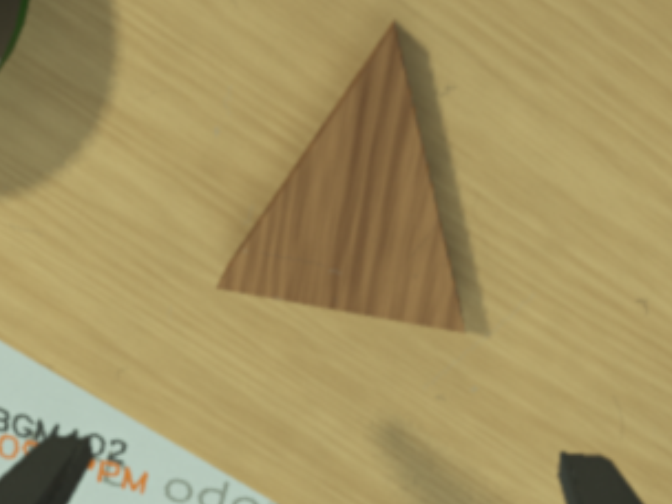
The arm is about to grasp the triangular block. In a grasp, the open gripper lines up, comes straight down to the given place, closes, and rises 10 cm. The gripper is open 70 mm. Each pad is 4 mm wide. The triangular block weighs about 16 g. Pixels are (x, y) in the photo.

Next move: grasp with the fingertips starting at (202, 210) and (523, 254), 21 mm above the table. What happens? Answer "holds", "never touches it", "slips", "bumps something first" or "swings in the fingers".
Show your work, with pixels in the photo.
Way in: clear.
Between the pads: nothing. They close 8 mm short of it.
Answer: never touches it
